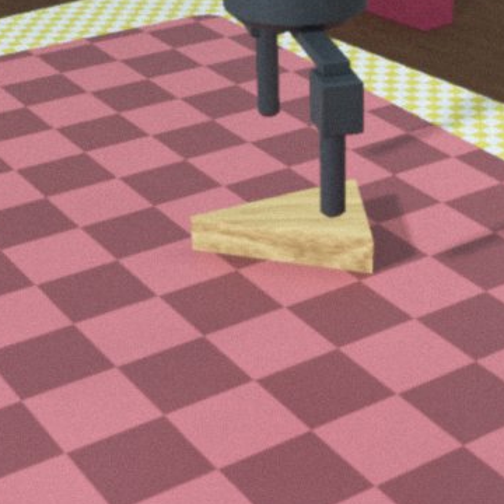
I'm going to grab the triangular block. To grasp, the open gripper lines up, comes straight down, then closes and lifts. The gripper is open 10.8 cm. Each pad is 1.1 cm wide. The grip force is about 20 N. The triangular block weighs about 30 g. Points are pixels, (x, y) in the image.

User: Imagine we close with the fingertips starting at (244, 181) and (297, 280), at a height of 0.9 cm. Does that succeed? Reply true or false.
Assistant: true
